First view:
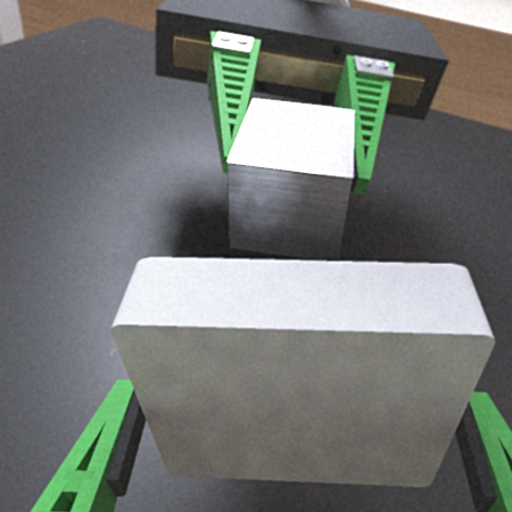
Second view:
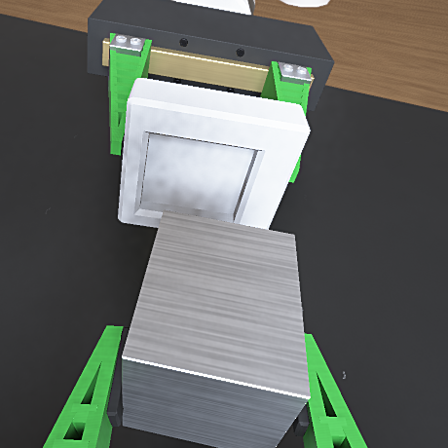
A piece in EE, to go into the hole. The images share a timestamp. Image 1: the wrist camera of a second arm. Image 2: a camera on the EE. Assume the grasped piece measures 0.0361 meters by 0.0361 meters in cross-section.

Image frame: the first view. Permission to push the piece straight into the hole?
No. Tilt the piece's back end 6° to the left, pivoting on its leading end. Twist it 4° clockwise, as seen from its back end. Move the piece 7.8 mm to the right and 7.9 mm away from the viewer. Then slide it straight in.

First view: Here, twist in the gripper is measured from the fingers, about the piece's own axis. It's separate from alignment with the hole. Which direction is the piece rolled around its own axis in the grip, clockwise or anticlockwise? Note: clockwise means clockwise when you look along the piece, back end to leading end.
clockwise
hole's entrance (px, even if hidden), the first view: [312, 353]
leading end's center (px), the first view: [285, 216]
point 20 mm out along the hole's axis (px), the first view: [311, 284]
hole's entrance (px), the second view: [194, 185]
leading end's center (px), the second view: [218, 261]
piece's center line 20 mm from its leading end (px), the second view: [211, 328]
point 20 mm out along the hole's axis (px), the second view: [192, 225]
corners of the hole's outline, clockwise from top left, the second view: [148, 136], [258, 154], [233, 226], [138, 212]
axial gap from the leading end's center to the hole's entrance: 38.5 mm
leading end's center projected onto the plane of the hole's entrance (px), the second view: [217, 173]
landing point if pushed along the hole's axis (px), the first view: [280, 333]

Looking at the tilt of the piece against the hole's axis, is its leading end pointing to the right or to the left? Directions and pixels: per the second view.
right

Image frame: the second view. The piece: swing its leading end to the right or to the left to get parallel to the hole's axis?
left

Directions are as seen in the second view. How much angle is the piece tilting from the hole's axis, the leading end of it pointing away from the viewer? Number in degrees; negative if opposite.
1

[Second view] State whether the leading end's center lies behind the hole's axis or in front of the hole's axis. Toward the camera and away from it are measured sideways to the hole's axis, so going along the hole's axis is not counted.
in front

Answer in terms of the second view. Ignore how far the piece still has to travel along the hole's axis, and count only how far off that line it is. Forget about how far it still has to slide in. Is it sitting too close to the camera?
Yes
